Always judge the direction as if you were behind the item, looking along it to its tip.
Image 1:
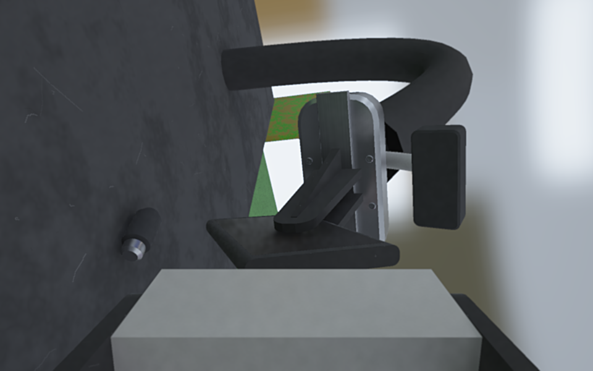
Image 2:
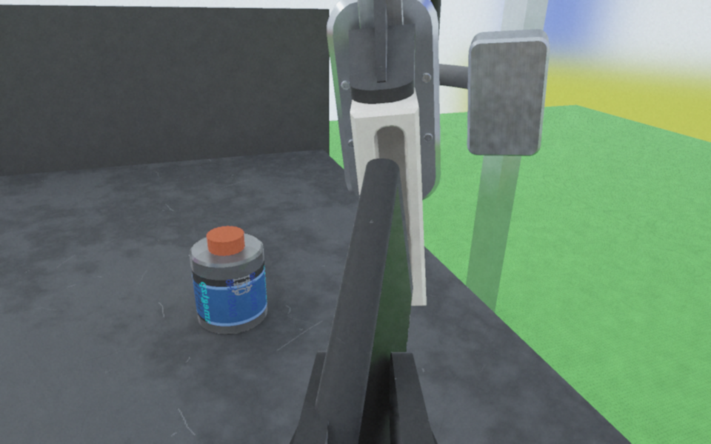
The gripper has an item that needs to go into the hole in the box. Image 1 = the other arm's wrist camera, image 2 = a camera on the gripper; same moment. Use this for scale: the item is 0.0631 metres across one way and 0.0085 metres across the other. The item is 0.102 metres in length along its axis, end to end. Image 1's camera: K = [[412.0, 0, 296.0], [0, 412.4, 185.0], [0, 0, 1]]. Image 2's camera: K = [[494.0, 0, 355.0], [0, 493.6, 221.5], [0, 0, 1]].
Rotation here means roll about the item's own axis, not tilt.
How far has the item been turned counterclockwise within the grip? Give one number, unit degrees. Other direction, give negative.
8
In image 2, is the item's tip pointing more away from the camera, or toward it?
away
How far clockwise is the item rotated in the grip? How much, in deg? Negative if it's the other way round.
-8
